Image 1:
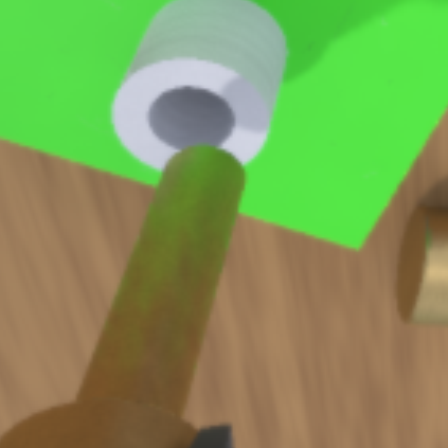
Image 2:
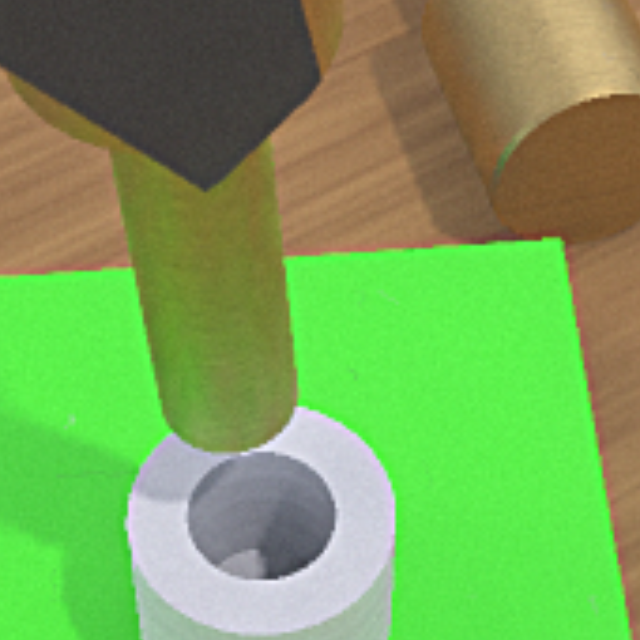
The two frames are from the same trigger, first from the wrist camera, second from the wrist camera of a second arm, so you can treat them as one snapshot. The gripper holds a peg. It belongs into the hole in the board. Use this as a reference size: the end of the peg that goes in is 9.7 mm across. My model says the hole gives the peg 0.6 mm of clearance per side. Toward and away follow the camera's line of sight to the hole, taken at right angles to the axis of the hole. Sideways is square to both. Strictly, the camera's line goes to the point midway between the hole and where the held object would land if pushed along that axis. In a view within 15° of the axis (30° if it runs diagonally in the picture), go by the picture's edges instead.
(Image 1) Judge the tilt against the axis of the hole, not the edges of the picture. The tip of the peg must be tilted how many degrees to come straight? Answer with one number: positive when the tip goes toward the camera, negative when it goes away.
+3.2°

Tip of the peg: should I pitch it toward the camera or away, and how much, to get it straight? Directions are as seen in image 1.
Toward, 3.2°

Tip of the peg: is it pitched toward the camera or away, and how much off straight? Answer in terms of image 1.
Away, 3.2°

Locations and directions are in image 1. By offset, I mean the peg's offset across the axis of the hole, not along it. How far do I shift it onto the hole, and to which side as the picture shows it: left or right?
4 mm to the left

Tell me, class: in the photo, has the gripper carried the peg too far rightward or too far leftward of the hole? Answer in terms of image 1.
It has carried it too far rightward.
